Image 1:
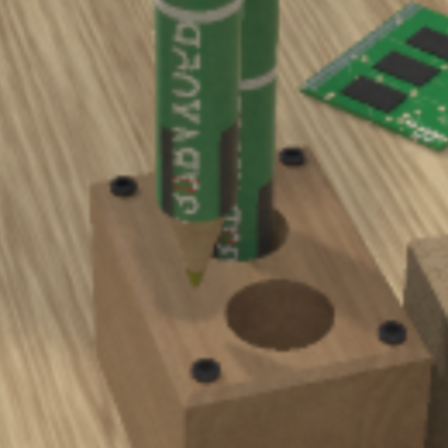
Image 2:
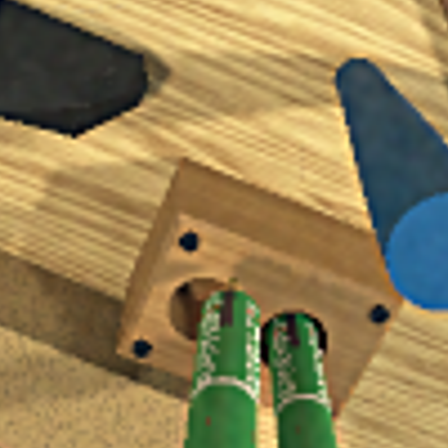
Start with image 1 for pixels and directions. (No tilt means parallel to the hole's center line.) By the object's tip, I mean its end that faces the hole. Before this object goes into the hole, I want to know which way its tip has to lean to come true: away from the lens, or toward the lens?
Toward the lens
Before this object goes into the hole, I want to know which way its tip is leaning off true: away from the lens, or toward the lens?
Away from the lens
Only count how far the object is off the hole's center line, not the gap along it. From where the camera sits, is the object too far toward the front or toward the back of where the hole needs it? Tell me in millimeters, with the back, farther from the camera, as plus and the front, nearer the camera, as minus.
-3.2 mm
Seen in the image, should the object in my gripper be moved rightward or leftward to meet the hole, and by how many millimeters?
Rightward, 14.9 mm
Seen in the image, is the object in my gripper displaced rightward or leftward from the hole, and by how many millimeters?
Leftward, 14.9 mm
